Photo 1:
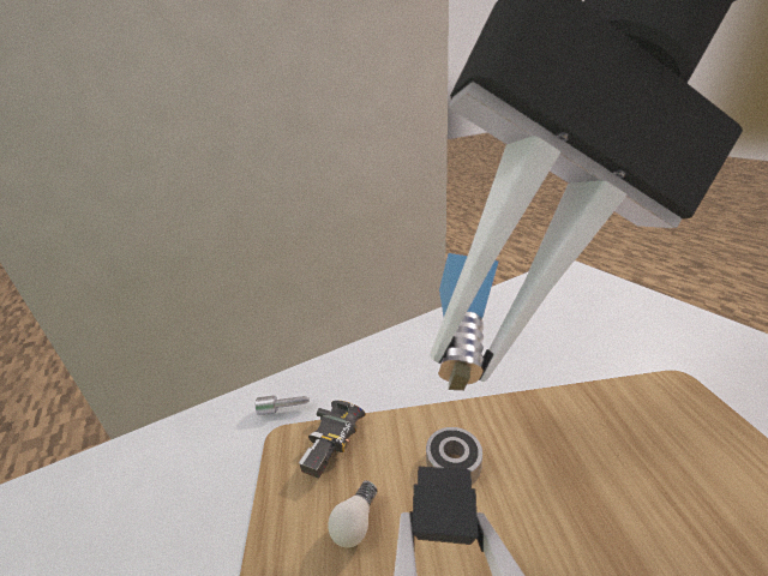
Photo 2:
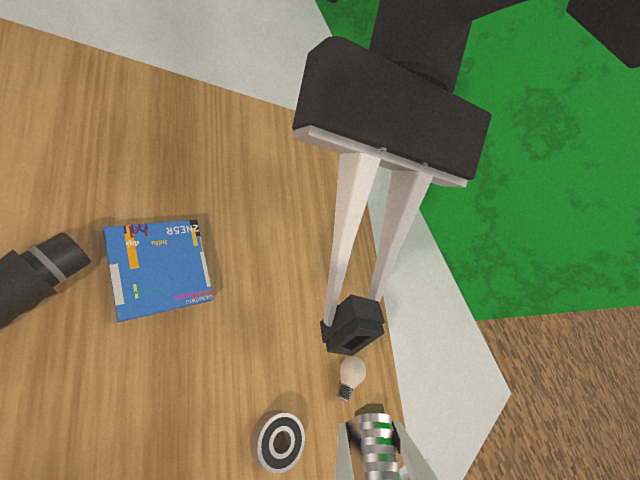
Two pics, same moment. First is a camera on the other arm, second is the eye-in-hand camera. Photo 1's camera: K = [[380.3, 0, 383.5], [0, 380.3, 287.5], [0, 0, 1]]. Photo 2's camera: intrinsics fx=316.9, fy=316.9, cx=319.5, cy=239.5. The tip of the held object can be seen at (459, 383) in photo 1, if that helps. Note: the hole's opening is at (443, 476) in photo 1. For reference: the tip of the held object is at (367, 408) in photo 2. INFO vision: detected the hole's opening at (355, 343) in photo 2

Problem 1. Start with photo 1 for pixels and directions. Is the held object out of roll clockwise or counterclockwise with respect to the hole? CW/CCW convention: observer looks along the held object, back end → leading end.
counterclockwise

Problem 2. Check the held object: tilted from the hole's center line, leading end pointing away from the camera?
no

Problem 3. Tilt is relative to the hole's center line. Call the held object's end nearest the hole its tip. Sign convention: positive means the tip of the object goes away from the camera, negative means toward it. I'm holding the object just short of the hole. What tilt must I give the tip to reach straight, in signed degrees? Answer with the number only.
2

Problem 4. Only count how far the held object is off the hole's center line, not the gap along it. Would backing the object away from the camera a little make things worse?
No

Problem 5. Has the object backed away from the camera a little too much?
No

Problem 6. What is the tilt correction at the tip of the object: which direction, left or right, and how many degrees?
Right, 5°

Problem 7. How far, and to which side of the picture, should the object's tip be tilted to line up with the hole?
5° to the right
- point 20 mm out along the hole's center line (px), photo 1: (443, 431)
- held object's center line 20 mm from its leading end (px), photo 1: (461, 349)
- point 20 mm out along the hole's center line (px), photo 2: (361, 373)
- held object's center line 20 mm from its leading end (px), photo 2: (372, 451)
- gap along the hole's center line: 42.0 mm
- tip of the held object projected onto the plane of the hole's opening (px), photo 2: (352, 336)
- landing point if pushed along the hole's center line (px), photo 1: (461, 474)
